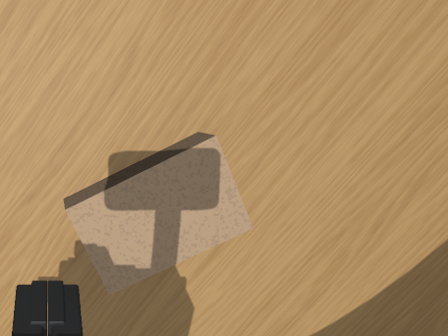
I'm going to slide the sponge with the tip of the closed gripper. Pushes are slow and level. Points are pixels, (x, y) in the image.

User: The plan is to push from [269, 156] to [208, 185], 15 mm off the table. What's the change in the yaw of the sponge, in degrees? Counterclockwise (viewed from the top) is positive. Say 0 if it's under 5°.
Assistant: 0
